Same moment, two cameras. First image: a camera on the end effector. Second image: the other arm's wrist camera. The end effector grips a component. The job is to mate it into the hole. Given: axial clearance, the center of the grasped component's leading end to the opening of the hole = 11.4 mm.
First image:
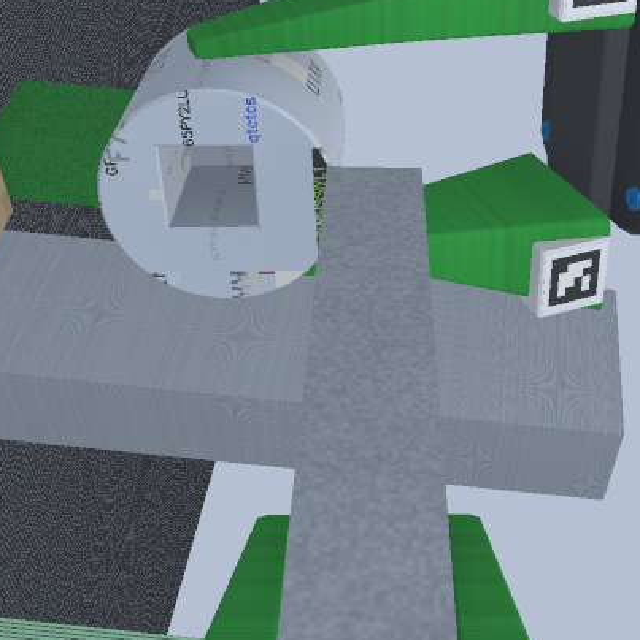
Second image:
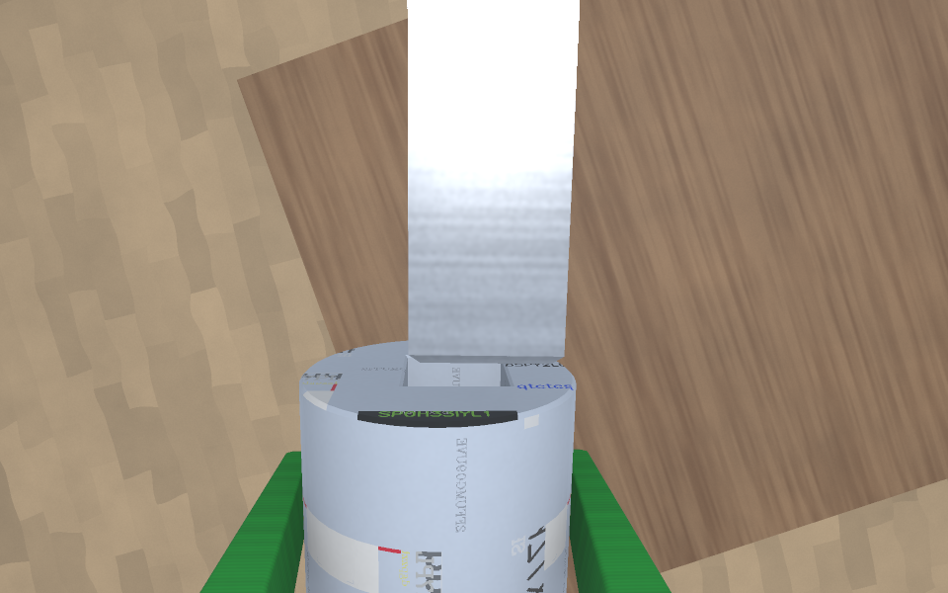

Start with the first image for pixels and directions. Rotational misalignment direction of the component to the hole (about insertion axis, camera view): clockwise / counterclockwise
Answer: clockwise

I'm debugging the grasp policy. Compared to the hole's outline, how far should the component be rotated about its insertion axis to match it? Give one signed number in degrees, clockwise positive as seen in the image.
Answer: -1.8°

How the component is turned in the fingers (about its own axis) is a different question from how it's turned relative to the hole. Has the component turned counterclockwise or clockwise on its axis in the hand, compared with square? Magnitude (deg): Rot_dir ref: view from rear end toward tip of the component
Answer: 0.0°

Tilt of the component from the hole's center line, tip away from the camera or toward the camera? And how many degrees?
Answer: 0.0°

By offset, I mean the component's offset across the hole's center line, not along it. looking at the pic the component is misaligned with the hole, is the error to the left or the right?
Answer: to the right

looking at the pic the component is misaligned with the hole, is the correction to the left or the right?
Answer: to the left

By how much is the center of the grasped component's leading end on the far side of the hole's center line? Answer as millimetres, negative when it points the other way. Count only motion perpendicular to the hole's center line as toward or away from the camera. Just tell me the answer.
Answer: -8.1

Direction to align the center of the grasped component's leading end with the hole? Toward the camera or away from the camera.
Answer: away
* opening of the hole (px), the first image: (208, 188)
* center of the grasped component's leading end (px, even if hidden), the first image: (373, 205)
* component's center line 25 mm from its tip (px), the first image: (372, 287)
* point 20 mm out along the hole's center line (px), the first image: (190, 246)
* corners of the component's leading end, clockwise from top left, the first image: (333, 169), (414, 171), (412, 240), (334, 239)
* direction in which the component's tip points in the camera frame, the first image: [-0.05, -0.51, 0.86]
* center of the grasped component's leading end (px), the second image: (483, 346)
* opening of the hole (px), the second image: (455, 369)
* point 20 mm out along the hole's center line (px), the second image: (457, 242)
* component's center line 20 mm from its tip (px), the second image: (487, 160)
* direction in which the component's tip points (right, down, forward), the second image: [-0.02, 0.98, 0.18]
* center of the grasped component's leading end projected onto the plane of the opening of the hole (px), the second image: (481, 444)
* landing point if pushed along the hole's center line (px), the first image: (374, 175)
